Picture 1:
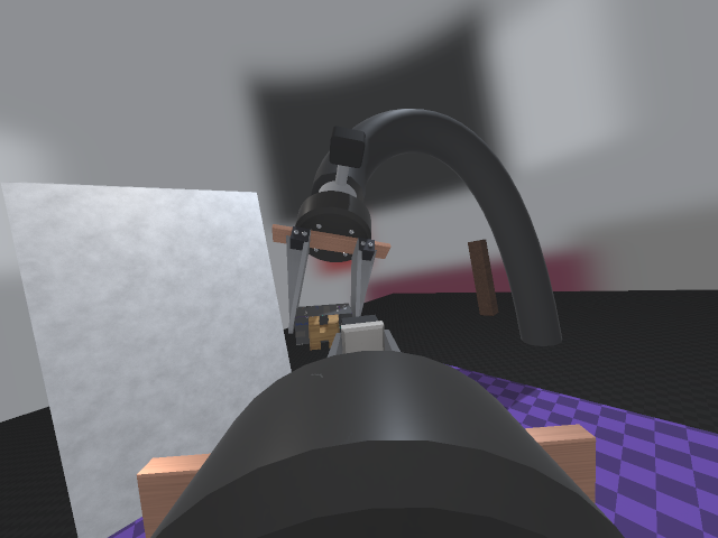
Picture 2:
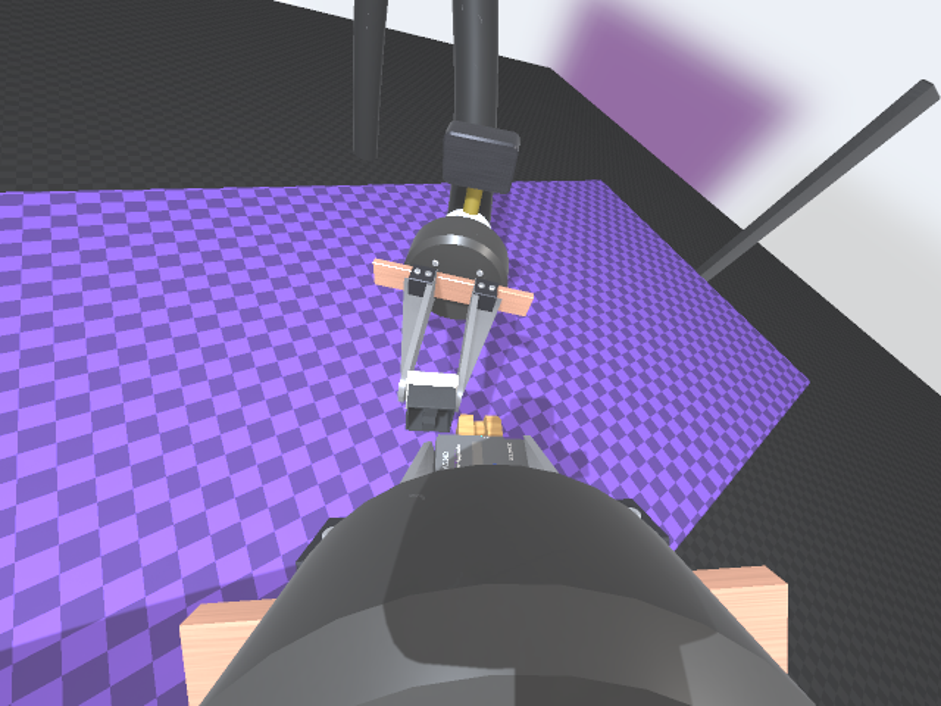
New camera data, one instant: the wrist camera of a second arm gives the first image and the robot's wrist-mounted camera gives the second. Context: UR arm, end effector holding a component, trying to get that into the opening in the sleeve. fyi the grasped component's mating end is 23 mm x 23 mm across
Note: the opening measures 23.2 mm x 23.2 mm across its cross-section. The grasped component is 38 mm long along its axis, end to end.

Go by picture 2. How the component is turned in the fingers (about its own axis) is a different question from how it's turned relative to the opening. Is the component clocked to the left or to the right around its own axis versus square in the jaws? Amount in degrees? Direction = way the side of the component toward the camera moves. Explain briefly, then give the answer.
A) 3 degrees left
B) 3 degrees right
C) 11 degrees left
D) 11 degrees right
Across its leading end, its midline runs from (458, 423) to (493, 425)
Square in the fingers, that would run from (458, 425) to (493, 423)
So it's rolled about 11° to the right
Final answer: D
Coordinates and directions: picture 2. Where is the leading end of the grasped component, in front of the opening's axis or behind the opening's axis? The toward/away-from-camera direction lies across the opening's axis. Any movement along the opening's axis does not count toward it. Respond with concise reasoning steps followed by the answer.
Picture 2: leading end at (476, 424), opening at (429, 420)
Picture 1: leading end at (324, 336), opening at (359, 331)
Let g be the gap along the axis, d the offset away from picture 2's camera, and s the offset to the right in picture 2
s ≈ 26.3 mm
In picture 2 it looks 1.5 mm out along the axis: 0.86 g + 0.51 d - 0.04 s = 1.5
In picture 1 it looks 5.4 mm out along the axis: 0.45 g - 0.83 d + 0.33 s = 5.4
Solving: g = 0.5 mm, d = 4.2 mm
Final answer: behind
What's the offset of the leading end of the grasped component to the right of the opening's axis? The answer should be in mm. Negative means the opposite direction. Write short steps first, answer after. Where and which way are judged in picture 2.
Leading end at (476, 424), opening at (429, 420)
Gap along the axis ≈ 0.6 mm
Pushed straight in, it lands at (476, 423)
Its miss has a component of 46.9 px to the right
Scale that way ≈ 1.78 px/mm
Offset = 46.9 / 1.78 = 26.3 mm
Final answer: +26.3
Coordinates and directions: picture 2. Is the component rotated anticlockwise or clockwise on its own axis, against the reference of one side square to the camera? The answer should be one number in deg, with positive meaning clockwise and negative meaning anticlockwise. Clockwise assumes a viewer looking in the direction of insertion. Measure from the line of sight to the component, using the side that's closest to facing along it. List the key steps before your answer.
Across its leading end, its midline runs from (458, 423) to (493, 425)
Square to the camera, that would run from (458, 425) to (493, 423)
So it's rolled about 11° clockwise
Final answer: +11
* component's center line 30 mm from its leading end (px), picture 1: (324, 320)
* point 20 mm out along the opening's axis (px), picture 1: (355, 321)
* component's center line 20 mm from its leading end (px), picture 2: (478, 458)
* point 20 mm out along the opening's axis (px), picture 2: (427, 454)
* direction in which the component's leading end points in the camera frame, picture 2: [-0.05, -0.72, 0.69]
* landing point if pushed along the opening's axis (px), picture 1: (324, 336)
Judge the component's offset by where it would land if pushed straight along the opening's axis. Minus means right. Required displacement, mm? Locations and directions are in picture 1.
-26.6 mm
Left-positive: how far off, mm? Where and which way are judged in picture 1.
26.6 mm
